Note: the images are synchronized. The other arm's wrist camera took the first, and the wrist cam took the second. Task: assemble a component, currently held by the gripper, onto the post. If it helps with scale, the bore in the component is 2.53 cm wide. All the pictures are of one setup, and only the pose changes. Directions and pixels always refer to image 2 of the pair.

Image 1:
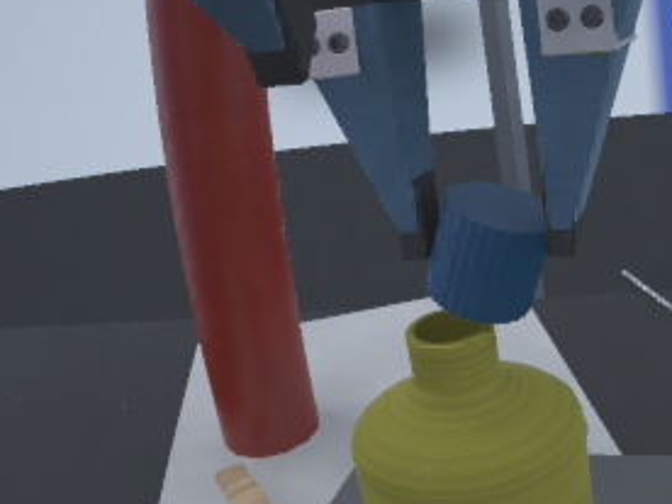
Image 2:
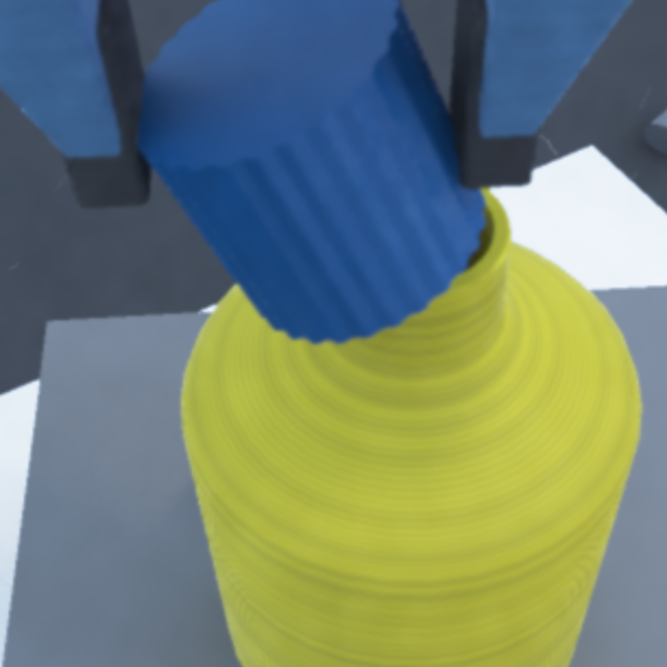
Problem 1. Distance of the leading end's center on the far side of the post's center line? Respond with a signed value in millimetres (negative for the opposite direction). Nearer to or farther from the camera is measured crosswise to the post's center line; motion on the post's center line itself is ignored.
-8.9
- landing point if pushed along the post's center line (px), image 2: (364, 276)
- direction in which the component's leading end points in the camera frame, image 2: [0.40, 0.53, 0.75]

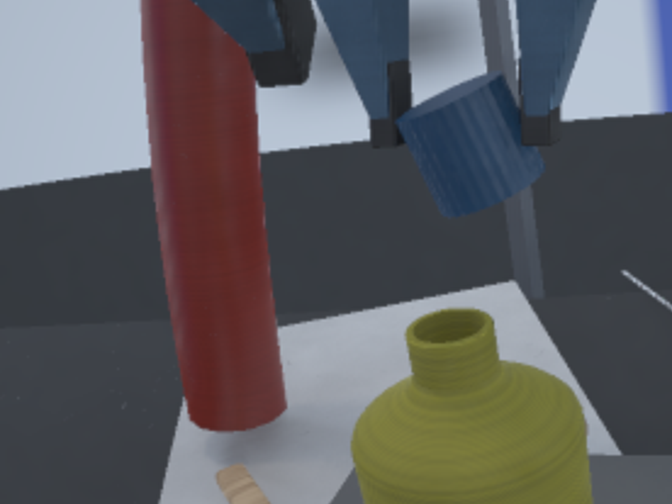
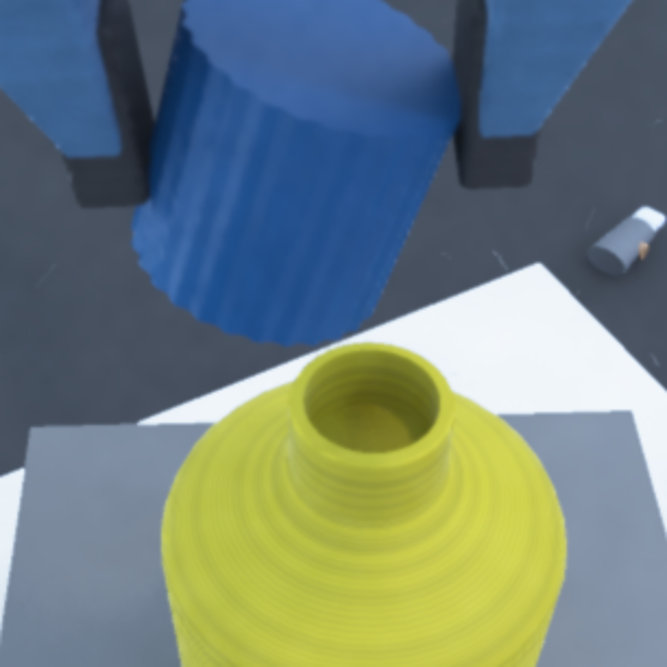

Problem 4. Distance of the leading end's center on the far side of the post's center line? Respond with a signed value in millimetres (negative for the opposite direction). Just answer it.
-8.9
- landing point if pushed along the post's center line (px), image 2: (268, 446)
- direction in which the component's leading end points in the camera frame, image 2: [-0.31, 0.64, 0.70]

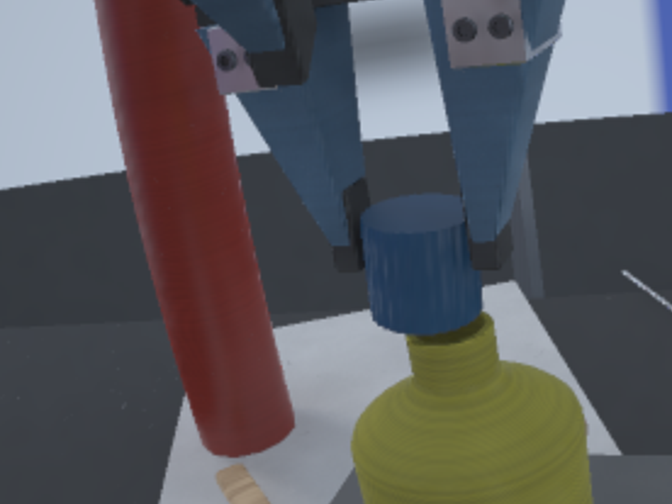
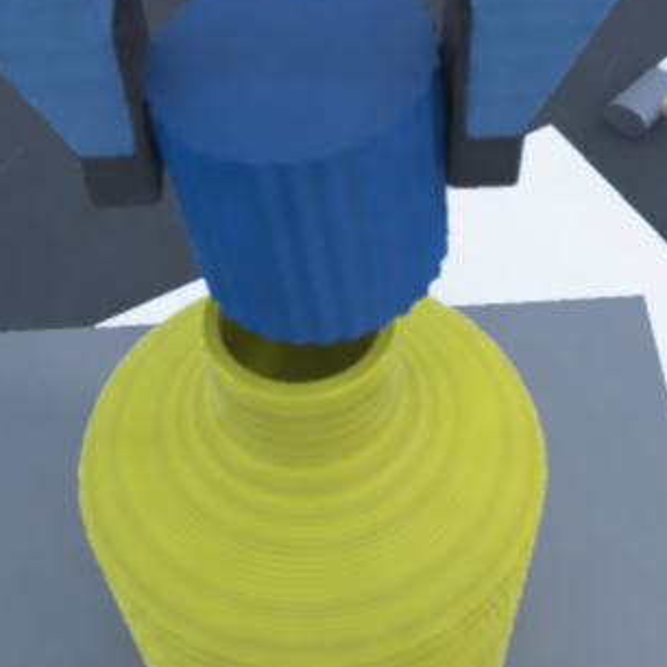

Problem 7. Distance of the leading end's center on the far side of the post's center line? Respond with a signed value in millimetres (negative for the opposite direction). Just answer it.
4.7
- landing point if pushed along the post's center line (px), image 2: (325, 284)
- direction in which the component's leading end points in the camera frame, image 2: [0.11, 0.52, 0.85]

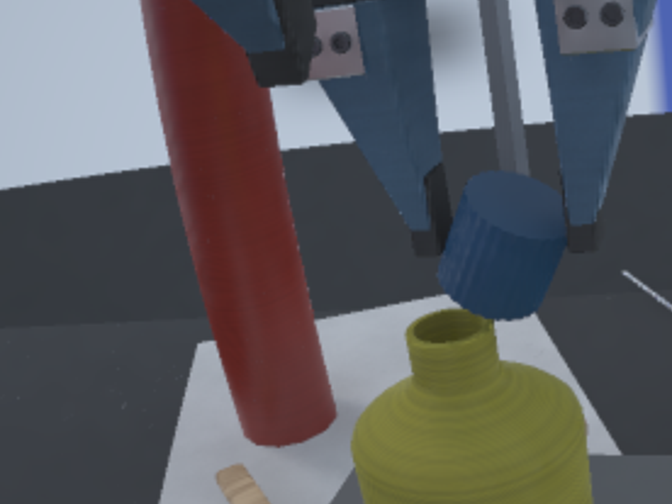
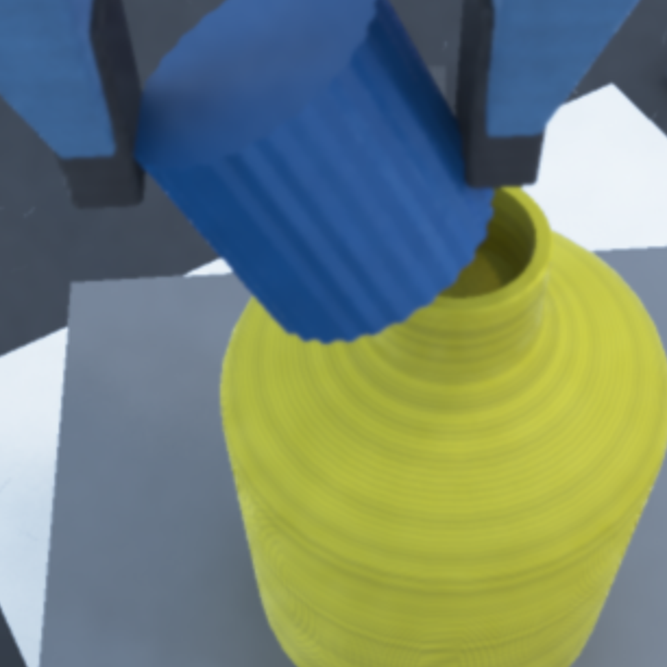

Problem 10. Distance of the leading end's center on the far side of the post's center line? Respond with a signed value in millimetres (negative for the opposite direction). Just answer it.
-9.3
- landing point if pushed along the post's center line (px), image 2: (375, 290)
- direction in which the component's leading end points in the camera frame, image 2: [0.49, 0.54, 0.68]

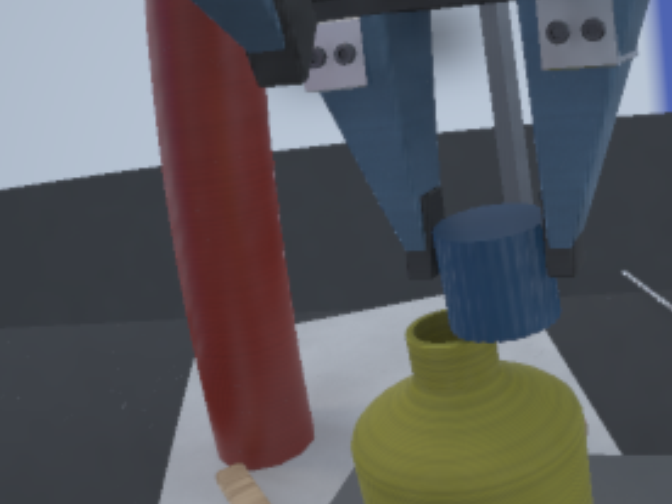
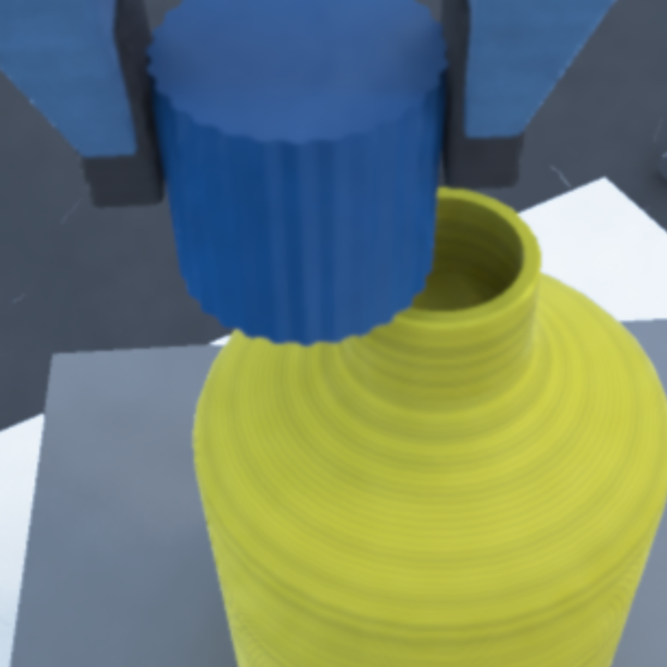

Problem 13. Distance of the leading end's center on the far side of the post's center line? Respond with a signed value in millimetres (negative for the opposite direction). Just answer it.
-1.9
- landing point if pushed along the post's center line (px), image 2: (306, 264)
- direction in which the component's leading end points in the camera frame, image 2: [0.00, 0.60, 0.80]

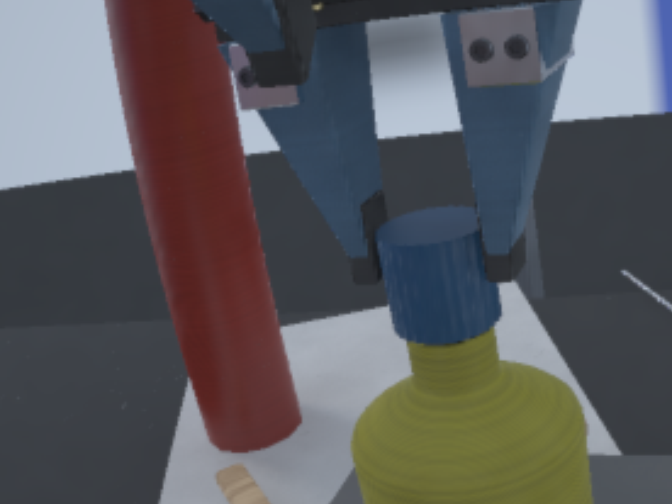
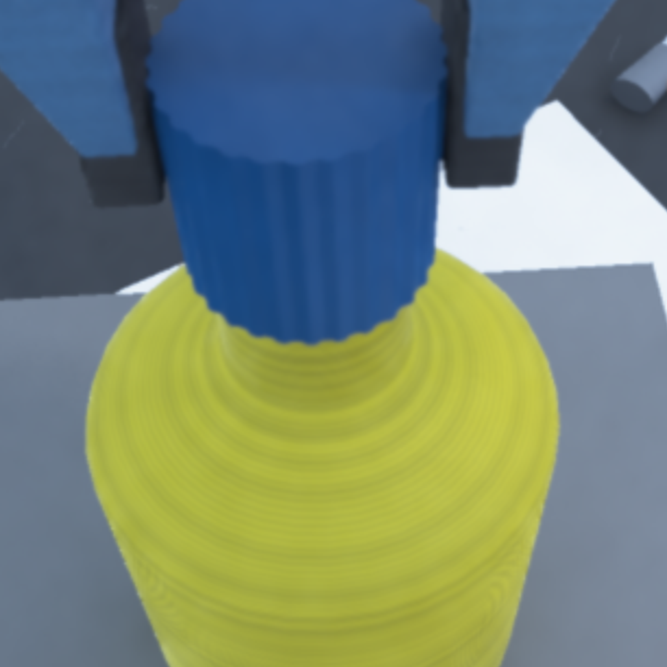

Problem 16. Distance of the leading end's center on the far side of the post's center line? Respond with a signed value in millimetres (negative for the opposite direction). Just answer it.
0.0
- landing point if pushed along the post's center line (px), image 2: (310, 256)
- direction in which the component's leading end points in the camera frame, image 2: [0.03, 0.52, 0.85]
